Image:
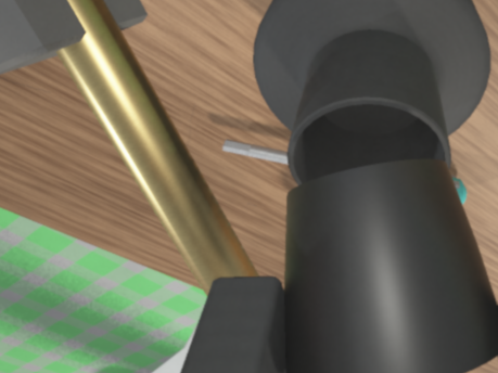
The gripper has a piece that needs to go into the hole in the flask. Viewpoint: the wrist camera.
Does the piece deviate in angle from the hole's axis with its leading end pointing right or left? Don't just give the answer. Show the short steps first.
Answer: Leading end at (368, 181)
20 mm back along its center line: (391, 311)
If it were straight, that would be at (364, 297)
The difference has a component of 29.2 px right
At about 6.96 px/mm, that's 29.2 / 6.96 = 4.2 mm
Its tail end leans asin(4.2 / 20) = 12° that way, so its leading end points left
Answer: Left

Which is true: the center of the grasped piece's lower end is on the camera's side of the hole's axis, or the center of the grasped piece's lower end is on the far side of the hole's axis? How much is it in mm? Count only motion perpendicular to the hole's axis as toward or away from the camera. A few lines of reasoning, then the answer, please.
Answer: Leading end at (368, 181), hole at (369, 164)
Gap along the axis ≈ 11.6 mm
Pushed straight in, it lands at (370, 136)
Its miss has a component of 27.8 px towards the camera
Scale that way ≈ 3.64 px/mm
Offset = 27.8 / 3.64 = 7.6 mm
Answer: 7.6 mm to the camera's side

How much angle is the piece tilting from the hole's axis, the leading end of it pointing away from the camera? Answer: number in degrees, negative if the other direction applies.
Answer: -33
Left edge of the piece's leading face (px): (288, 197)
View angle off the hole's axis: 46°
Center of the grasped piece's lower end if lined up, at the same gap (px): (367, 210)
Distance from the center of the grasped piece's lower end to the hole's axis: 7.6 mm
